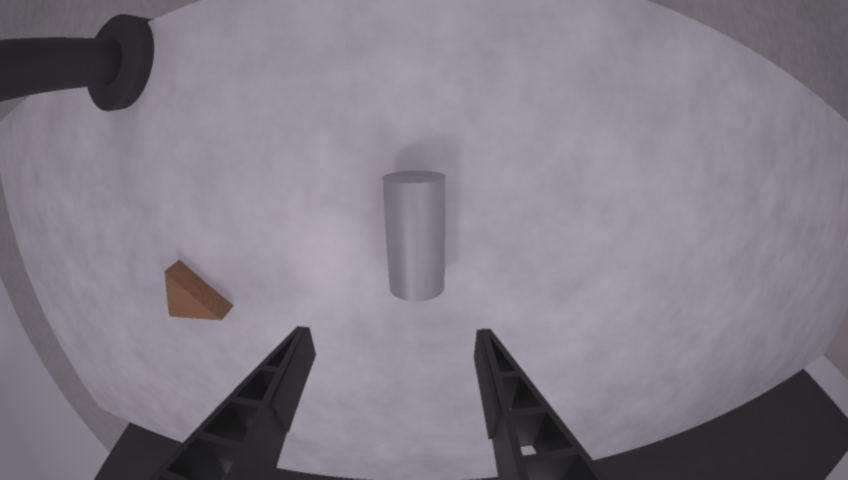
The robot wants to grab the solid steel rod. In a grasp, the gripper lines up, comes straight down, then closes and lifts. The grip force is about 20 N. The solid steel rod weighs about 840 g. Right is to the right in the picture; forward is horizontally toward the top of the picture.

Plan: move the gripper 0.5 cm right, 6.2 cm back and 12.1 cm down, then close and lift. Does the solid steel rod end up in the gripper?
No

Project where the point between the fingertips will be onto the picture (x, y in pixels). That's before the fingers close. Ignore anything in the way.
(415, 300)

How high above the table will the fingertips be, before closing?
2.2 cm

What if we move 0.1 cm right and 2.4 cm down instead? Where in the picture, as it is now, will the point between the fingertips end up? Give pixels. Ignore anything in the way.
(398, 305)

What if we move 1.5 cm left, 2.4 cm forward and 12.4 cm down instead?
(382, 188)
